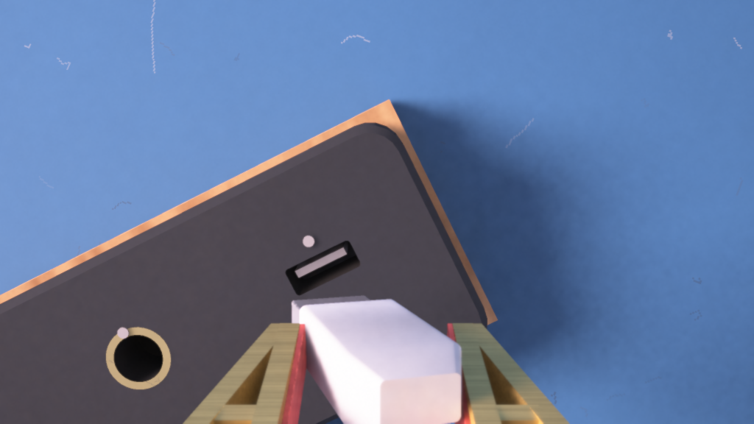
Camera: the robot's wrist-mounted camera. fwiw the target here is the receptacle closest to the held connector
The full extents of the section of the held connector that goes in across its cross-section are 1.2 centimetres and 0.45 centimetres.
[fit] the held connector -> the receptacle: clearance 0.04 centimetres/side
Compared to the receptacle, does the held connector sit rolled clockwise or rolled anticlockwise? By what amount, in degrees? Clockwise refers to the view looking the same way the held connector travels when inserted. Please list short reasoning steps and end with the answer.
Across its leading end, its midline runs from (291, 314) to (365, 308)
Matched to the receptacle, that would run from (295, 330) to (361, 292)
So it's rolled about 27° clockwise
Final answer: 27 degrees clockwise
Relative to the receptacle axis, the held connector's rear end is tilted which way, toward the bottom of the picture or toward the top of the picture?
up
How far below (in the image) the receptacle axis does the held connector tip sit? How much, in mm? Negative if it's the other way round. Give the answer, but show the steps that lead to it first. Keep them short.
Leading end at (329, 311), receptacle at (322, 268)
Gap along the axis ≈ 14.1 mm
Pushed straight in, it lands at (334, 289)
Its miss has a component of 21.2 px toward the bottom of the picture
Scale that way ≈ 5.53 px/mm
Offset = 21.2 / 5.53 = 3.8 mm
Final answer: 3.8
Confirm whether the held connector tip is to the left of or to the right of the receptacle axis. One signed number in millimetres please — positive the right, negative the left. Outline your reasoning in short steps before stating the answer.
Leading end at (329, 311), receptacle at (322, 268)
Gap along the axis ≈ 14.1 mm
Pushed straight in, it lands at (334, 289)
Its miss has a component of 10.9 px to the right
Scale that way ≈ 5.67 px/mm
Offset = 10.9 / 5.67 = 1.9 mm
Final answer: 1.9
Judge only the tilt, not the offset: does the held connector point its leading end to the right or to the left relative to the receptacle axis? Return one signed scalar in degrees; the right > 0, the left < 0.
-17
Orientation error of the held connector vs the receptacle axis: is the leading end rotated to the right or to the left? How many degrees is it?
17 degrees left
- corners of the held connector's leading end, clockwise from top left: (291, 300), (365, 295), (365, 322), (291, 328)
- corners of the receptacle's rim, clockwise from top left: (283, 270), (348, 239), (361, 265), (297, 296)
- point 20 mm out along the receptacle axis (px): (313, 297)
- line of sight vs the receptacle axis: 13 degrees
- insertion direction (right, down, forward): [0.00, -0.15, 0.99]
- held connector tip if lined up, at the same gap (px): (316, 287)
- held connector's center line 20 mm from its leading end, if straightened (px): (319, 353)
